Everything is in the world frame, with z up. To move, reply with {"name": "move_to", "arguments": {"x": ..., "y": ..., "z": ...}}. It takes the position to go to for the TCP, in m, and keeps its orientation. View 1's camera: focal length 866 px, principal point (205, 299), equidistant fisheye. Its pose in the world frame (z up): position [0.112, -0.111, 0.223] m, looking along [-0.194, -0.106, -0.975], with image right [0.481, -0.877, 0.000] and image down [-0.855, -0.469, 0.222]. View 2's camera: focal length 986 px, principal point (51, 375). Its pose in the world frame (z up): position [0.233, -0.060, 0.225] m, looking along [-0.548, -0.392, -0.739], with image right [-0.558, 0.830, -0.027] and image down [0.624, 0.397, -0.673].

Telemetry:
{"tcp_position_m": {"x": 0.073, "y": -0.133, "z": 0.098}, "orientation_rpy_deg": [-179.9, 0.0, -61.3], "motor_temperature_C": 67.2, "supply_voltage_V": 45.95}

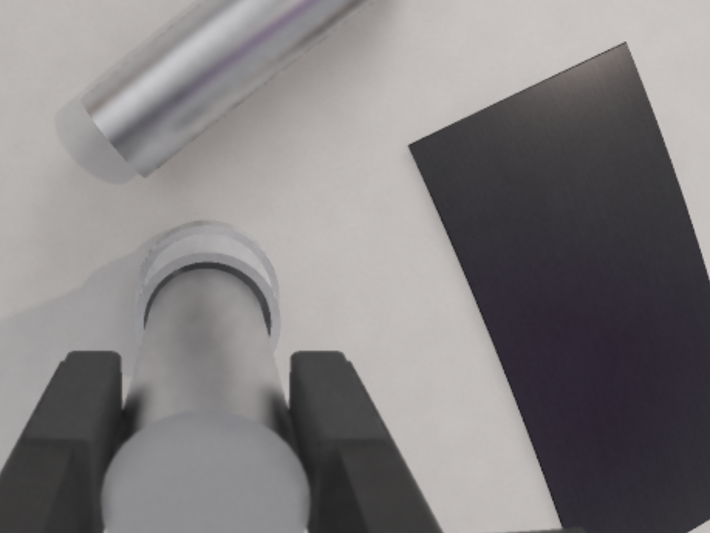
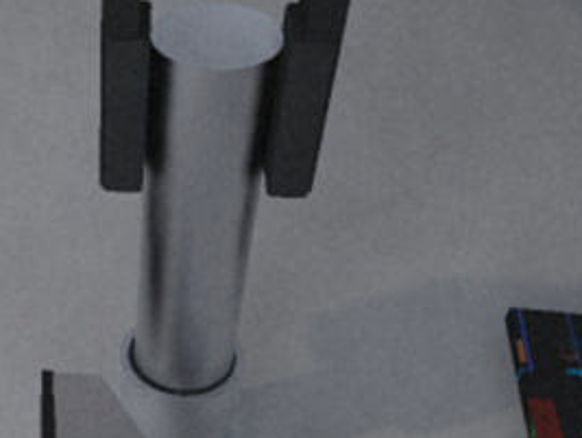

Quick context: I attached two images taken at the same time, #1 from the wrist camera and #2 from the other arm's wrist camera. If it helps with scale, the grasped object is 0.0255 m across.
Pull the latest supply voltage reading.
45.95 V
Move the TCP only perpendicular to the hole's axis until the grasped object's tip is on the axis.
{"name": "move_to", "arguments": {"x": 0.073, "y": -0.133, "z": 0.098}}
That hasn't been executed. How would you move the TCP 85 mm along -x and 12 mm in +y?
{"name": "move_to", "arguments": {"x": -0.012, "y": -0.121, "z": 0.098}}
